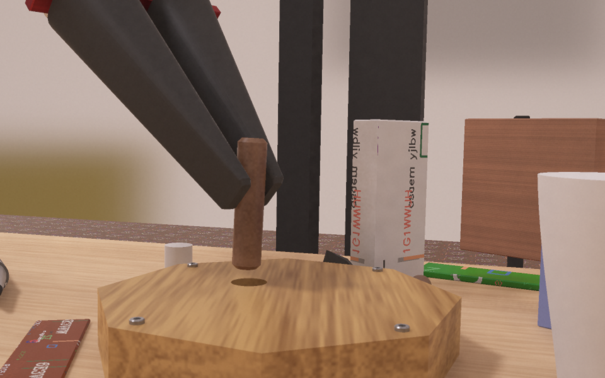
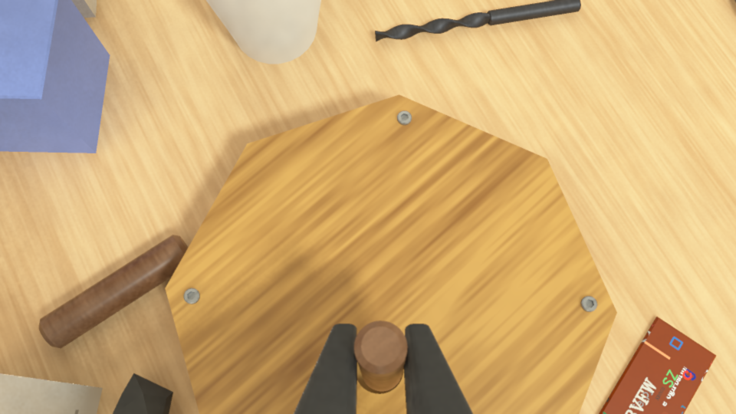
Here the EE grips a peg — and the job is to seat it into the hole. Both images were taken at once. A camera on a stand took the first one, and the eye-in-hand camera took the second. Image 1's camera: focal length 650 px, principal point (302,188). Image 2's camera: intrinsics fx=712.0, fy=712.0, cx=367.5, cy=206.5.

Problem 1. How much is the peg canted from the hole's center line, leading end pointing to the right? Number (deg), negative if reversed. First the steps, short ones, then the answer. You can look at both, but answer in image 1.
Leading end at (246,267)
30 mm back along its center line: (250,185)
If it were straight, that would be at (247,185)
The difference has a component of 3.2 px to the right
At about 2.78 px/mm, that's 3.2 / 2.78 = 1.2 mm
Its upper end leans asin(1.2 / 30) = 2° that way, so its leading end points to the left
Final answer: -2
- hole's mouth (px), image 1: (249,282)
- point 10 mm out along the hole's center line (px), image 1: (249,255)
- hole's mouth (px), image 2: (379,368)
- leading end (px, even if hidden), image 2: (381,370)
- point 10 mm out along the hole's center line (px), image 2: (379,365)
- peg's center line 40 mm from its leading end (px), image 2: (380,350)
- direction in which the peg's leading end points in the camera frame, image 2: [0.02, 0.32, 0.95]
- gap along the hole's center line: 5.2 mm
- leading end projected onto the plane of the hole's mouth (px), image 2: (381,372)
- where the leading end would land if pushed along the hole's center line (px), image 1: (246,281)
